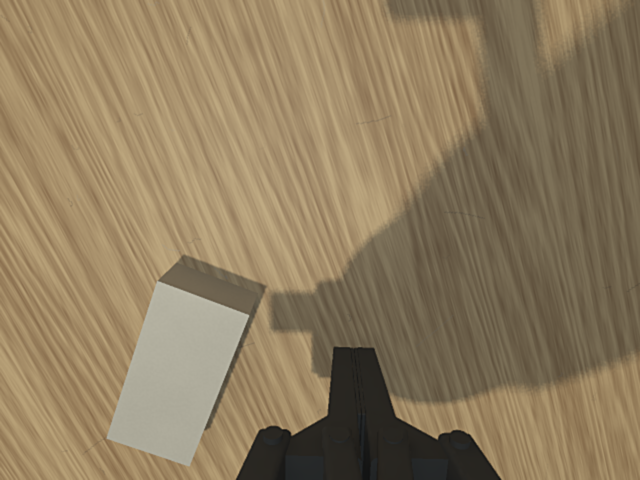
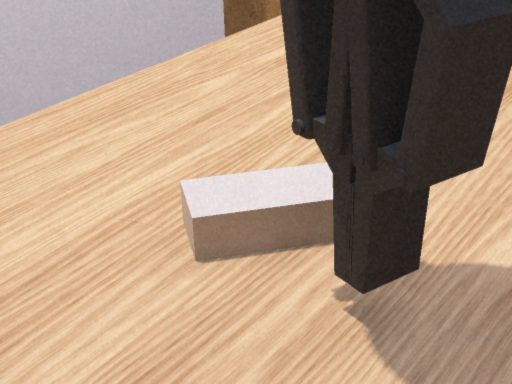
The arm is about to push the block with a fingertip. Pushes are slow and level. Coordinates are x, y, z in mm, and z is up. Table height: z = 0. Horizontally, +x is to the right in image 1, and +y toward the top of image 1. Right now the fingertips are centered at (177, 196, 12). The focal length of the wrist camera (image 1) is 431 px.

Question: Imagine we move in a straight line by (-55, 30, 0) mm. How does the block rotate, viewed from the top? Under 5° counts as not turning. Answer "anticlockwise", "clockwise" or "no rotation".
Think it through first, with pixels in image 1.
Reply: The push goes from (352, 377) to (180, 292).
In image 1, it goes mostly left.
The center of mass is at (183, 365). Projected to the push's height, it's at (179, 370).
The push's line passes above the center of mass.
Pushing left, above the center of mass, turns it counterclockwise.
Answer: anticlockwise
